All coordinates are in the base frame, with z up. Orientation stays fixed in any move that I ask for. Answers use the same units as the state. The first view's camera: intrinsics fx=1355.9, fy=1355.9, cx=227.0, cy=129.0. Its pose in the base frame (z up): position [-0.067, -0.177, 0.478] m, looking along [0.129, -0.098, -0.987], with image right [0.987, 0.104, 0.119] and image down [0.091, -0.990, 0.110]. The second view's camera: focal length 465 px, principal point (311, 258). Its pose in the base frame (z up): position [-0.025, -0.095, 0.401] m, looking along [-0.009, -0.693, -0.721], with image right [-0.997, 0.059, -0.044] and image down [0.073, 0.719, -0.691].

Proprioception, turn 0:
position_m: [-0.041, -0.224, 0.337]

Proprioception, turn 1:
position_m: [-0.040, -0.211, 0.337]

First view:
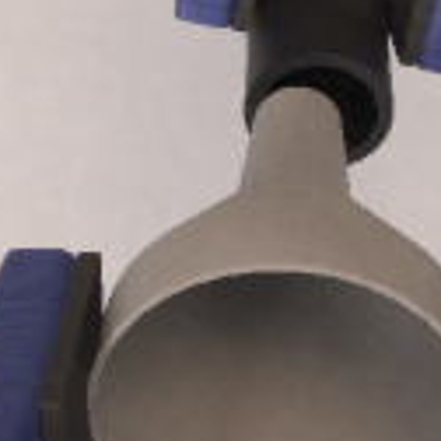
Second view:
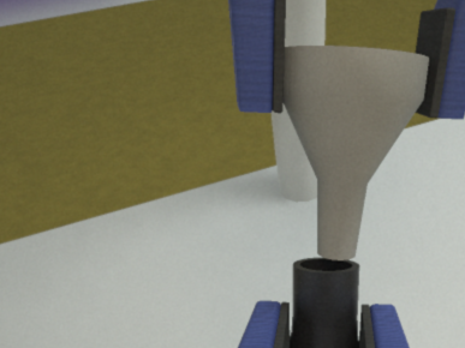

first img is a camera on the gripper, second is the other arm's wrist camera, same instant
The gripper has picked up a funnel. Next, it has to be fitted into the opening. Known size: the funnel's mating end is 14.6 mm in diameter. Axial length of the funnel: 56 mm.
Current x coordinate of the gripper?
-0.040
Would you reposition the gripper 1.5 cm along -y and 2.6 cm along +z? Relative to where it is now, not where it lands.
[0.000, -0.015, 0.026]
